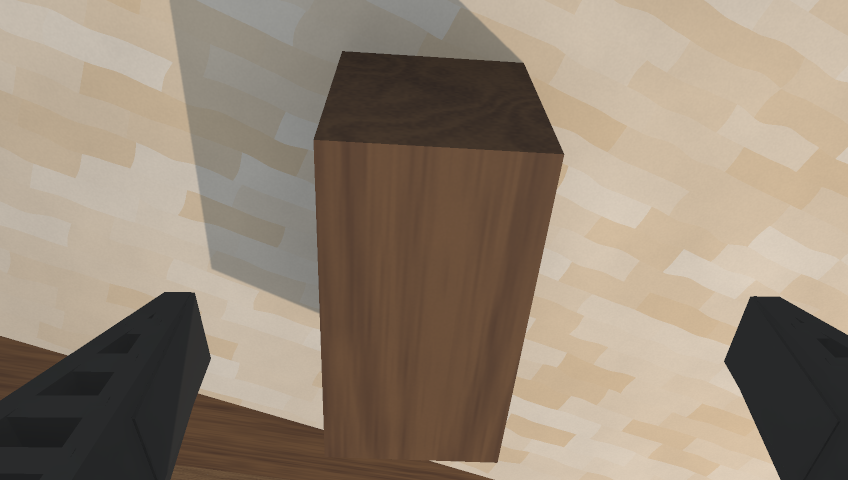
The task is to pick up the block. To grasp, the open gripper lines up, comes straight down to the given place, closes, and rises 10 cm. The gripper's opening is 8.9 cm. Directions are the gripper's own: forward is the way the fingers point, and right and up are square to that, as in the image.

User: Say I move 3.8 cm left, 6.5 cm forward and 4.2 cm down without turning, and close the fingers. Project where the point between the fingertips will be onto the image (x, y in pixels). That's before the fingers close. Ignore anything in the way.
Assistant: (315, 282)

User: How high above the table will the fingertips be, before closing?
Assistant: 3.8 cm

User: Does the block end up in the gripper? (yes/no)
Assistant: no
